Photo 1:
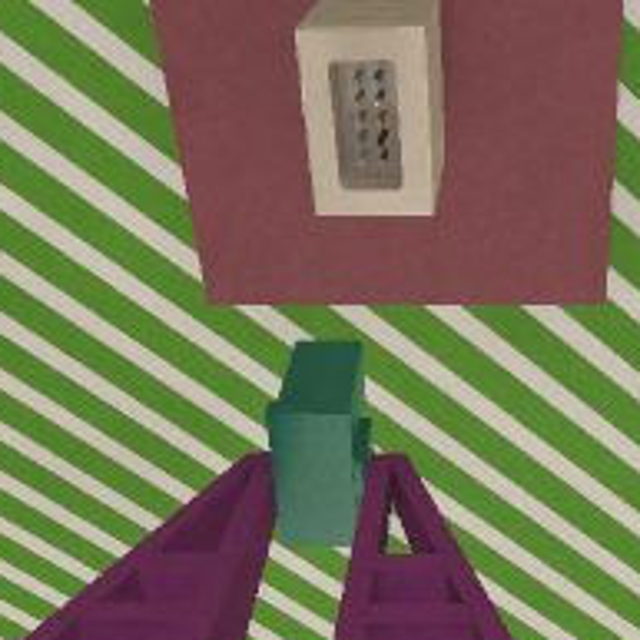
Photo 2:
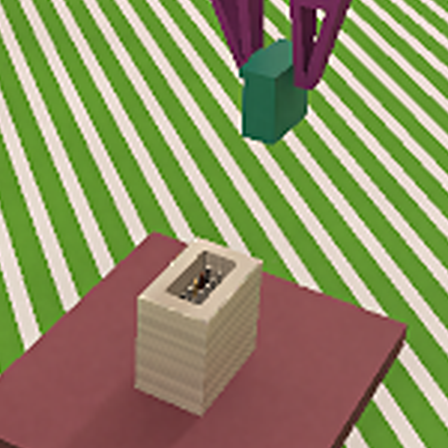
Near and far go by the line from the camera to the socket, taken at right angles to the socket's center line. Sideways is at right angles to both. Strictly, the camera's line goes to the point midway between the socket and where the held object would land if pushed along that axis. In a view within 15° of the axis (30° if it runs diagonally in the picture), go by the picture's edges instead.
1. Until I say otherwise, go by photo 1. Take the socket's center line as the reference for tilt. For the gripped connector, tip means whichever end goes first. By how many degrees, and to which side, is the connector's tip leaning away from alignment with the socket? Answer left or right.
2 degrees, left
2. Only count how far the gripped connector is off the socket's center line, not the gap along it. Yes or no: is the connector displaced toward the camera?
No
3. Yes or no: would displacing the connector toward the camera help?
Yes
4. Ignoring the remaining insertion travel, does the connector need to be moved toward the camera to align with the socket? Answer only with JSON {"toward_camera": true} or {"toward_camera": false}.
{"toward_camera": true}
